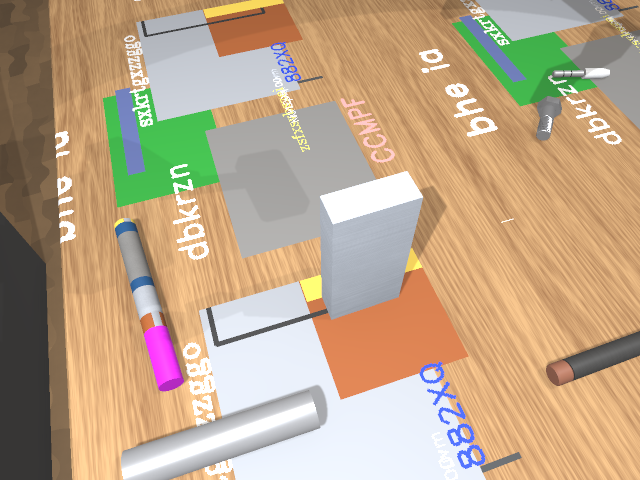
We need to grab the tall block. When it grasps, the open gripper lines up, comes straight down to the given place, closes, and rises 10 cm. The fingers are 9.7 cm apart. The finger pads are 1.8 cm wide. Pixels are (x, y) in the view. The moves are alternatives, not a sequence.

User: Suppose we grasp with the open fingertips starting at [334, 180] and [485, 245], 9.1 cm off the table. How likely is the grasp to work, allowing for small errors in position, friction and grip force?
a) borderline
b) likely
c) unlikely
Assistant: c

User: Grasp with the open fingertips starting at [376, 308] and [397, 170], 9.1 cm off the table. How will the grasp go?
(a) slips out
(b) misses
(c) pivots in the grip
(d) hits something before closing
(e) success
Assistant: e

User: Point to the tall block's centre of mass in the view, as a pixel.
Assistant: [364, 253]

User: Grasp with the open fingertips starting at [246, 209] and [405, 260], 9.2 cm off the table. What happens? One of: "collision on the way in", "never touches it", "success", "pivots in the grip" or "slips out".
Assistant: slips out

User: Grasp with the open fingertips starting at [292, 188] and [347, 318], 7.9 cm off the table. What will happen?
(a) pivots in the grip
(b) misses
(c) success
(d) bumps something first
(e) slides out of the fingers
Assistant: c

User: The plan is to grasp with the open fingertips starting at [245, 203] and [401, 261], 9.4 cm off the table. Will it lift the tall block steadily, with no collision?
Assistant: No.
